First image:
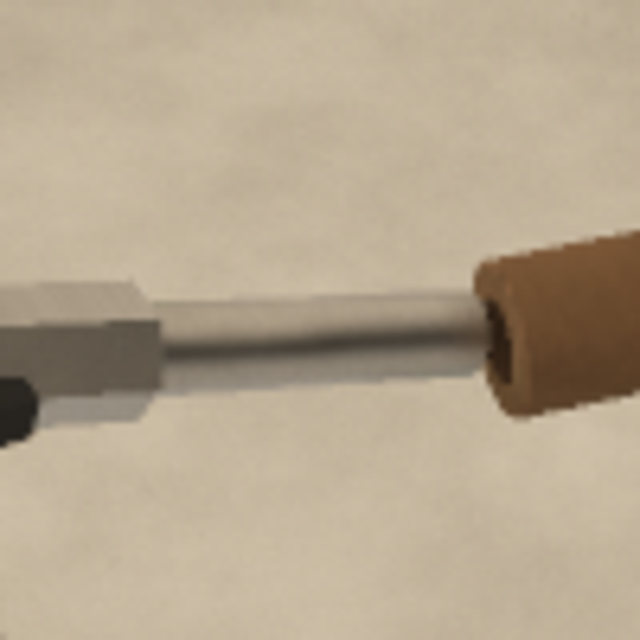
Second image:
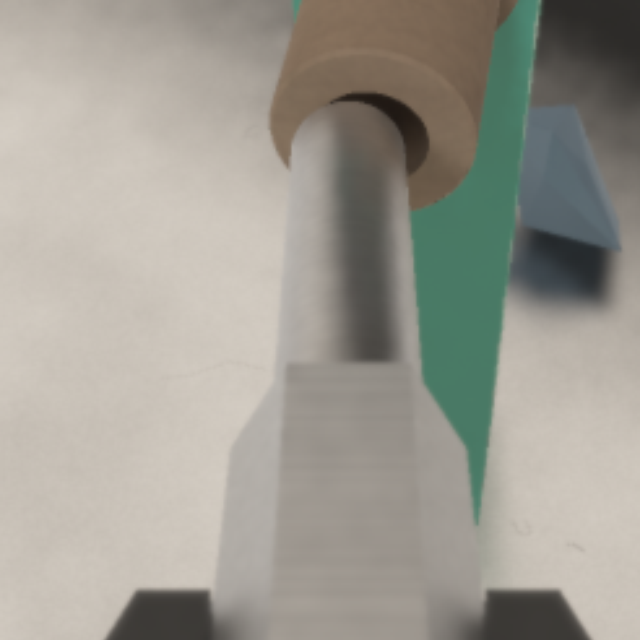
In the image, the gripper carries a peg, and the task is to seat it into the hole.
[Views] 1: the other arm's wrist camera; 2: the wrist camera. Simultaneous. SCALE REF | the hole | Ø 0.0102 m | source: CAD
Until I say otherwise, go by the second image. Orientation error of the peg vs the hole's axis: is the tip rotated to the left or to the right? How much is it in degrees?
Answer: left, 6°
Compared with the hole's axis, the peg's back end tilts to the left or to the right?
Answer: right
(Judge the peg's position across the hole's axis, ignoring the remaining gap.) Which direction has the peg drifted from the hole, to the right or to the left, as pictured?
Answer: It has drifted to the left.
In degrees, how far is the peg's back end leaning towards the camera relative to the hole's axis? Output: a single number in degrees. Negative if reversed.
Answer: +18
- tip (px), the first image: (473, 332)
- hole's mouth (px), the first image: (497, 341)
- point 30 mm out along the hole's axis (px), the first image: (240, 394)
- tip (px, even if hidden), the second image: (348, 151)
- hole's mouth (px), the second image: (371, 139)
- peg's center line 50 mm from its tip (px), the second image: (348, 535)
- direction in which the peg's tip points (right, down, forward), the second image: [0.00, -0.65, 0.76]
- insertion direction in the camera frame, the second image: [0.16, -0.83, 0.53]
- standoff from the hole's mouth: 2 mm
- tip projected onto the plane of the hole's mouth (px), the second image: (352, 132)
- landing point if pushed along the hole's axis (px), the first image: (492, 328)
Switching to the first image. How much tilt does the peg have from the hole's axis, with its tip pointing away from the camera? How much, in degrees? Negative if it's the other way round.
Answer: +18
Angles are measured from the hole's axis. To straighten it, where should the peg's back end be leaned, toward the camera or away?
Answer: It should be leaned away from the camera.
